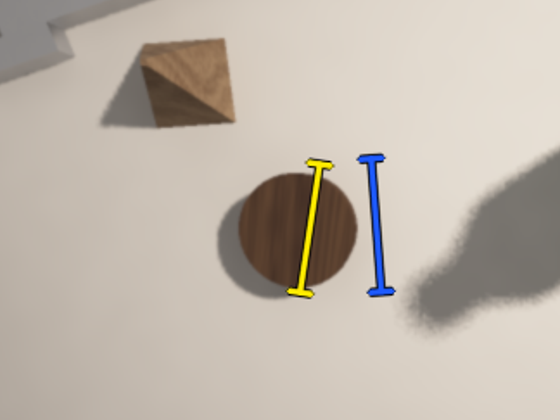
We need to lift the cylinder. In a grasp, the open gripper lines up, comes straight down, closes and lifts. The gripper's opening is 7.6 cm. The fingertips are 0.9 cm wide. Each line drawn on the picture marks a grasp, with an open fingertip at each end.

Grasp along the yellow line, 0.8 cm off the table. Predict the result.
It's held firmly, and lifts cleanly.
